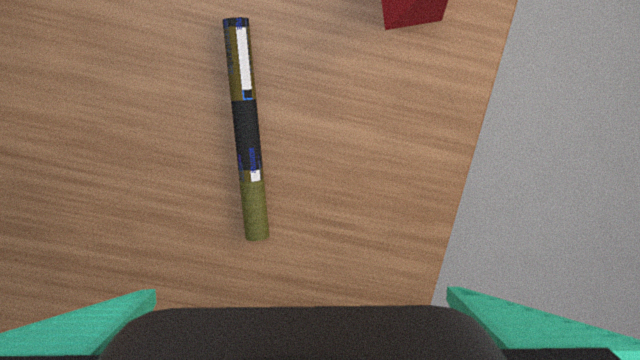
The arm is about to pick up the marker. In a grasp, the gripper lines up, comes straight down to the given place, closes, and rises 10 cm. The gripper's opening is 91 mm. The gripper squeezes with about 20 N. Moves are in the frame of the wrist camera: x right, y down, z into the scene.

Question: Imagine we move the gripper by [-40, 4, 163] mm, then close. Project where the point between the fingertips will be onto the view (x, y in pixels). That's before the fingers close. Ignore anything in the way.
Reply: [251, 241]

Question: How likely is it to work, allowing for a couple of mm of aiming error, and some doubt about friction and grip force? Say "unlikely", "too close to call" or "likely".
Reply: unlikely
